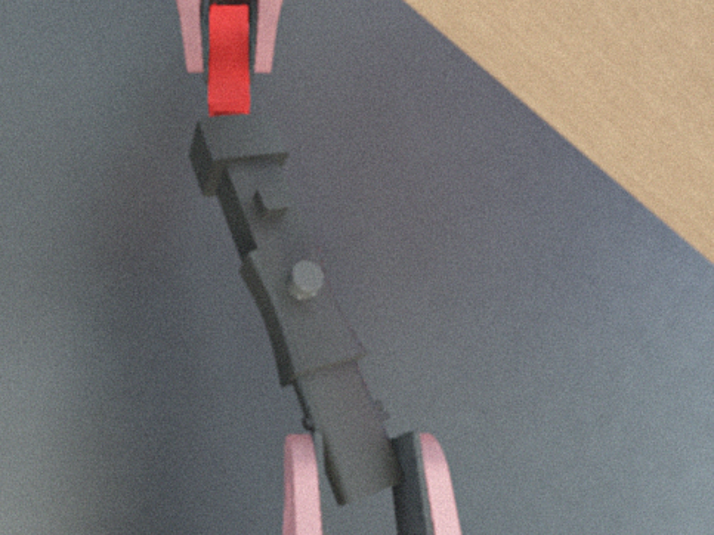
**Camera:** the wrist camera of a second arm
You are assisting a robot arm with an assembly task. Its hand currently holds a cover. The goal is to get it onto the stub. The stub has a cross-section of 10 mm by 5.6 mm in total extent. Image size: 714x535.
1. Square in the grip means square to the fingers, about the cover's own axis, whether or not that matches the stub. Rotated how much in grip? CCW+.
-14°
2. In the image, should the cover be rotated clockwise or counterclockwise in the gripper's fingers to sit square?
counterclockwise
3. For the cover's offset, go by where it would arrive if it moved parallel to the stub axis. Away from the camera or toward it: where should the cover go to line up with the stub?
Away from it
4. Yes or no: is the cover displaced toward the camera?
Yes
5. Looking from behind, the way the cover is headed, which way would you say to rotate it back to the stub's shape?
Counterclockwise.
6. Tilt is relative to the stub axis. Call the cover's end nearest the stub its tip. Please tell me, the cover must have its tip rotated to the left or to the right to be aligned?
To the right.
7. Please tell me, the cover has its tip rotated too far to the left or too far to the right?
Too far to the left.
